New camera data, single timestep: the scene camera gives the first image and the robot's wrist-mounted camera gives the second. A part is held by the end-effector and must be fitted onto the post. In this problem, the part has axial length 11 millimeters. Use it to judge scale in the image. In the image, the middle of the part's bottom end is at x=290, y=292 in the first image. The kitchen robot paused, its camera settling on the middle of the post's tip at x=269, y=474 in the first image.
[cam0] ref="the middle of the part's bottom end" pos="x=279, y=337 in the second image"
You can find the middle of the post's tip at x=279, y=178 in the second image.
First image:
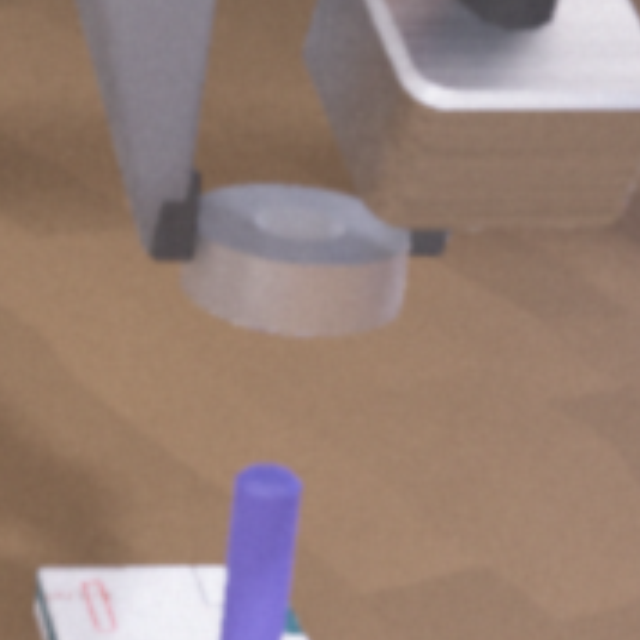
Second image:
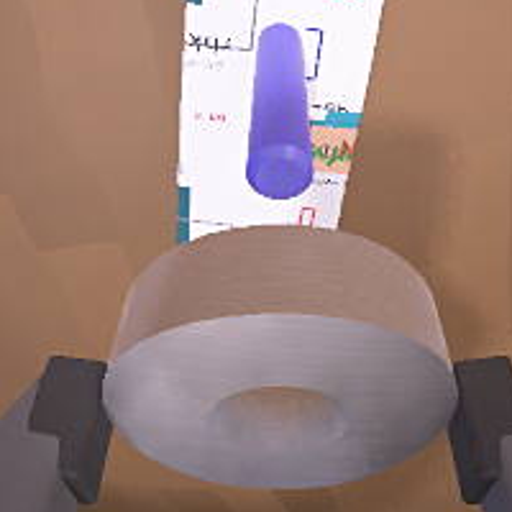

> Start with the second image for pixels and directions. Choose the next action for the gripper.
It's lined up and straight, so push it straight on.
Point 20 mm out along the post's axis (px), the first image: x=282, y=361
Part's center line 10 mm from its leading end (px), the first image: x=297, y=233
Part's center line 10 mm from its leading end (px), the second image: x=279, y=411
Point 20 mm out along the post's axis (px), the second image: x=279, y=267
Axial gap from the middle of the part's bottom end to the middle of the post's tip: 3.20 cm
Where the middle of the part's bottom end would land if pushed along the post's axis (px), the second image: x=279, y=176
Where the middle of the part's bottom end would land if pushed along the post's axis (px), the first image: x=269, y=475
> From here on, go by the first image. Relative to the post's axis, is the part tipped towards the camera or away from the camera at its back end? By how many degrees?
0°
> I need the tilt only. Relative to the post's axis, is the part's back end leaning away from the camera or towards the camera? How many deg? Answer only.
0°
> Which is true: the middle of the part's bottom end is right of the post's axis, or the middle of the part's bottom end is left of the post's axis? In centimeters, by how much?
Right, 0.01 cm
